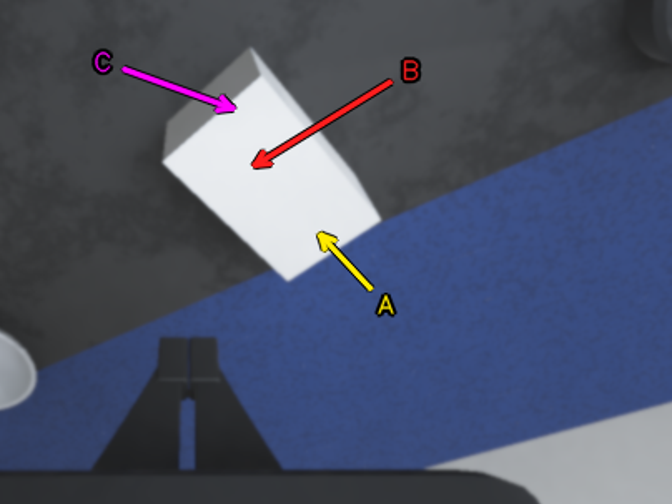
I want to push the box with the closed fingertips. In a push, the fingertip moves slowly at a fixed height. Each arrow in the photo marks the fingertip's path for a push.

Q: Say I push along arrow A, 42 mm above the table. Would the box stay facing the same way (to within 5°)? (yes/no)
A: yes
